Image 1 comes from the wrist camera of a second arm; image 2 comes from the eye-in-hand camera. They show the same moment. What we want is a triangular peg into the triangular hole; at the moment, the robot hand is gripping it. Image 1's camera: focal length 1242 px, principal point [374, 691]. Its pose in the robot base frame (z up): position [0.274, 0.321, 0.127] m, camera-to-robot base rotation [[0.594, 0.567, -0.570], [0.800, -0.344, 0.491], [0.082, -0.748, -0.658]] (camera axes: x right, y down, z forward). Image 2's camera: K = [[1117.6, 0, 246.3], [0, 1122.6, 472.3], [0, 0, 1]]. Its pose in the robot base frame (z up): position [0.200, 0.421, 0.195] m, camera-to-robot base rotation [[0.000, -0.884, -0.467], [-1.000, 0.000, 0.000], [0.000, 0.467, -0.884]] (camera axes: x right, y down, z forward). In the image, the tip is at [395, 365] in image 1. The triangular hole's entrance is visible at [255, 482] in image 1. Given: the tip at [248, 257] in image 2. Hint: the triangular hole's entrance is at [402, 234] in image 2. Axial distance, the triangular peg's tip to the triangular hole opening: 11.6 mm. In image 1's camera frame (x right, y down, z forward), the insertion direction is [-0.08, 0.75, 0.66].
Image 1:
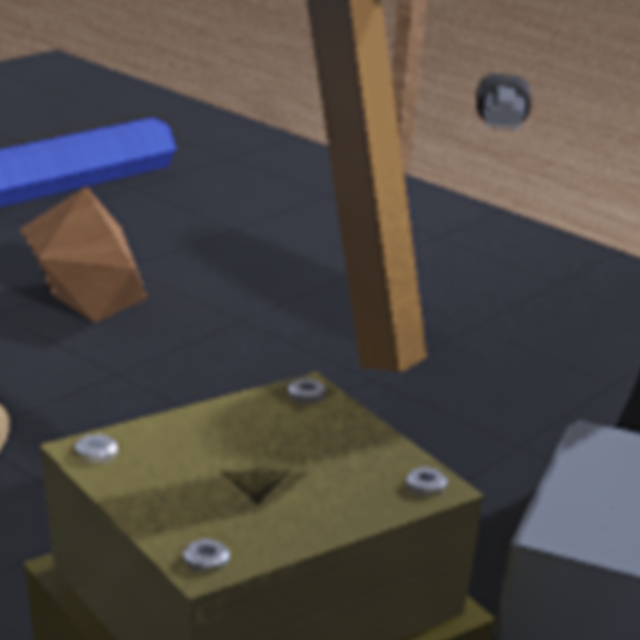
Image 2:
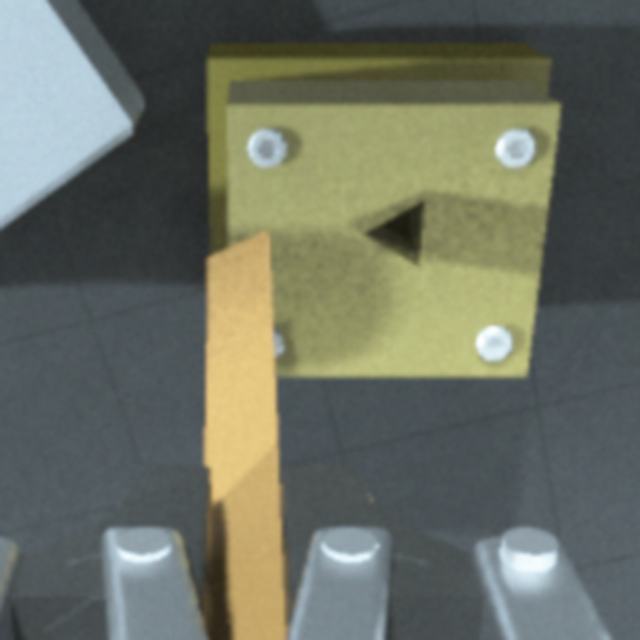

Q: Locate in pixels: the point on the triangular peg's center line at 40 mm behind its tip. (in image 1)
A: [350, 32]

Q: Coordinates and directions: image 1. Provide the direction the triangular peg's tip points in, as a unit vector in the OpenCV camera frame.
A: [0.14, 0.90, 0.42]

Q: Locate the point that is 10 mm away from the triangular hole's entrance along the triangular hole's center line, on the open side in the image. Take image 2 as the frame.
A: [411, 254]

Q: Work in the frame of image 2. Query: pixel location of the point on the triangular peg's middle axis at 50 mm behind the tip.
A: [254, 561]

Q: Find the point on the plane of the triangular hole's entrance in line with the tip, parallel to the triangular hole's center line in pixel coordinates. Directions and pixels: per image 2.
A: [248, 233]

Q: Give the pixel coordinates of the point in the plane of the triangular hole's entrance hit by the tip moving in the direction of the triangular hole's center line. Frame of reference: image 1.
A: [388, 441]

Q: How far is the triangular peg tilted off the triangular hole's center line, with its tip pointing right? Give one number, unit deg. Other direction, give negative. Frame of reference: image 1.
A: +12.9

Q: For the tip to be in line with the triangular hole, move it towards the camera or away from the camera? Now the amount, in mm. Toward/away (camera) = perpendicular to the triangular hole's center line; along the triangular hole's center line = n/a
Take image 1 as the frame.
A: Towards, 13.0 mm

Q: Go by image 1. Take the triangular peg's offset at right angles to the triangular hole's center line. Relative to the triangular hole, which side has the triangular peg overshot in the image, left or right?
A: Right

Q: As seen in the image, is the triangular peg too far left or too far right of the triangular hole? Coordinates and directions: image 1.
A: Too far right

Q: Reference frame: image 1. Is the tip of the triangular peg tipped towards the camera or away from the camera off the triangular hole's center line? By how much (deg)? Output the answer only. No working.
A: Towards, 16.6 degrees

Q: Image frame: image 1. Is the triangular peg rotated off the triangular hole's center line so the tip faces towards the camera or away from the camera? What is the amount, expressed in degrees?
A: Towards, 16.6 degrees
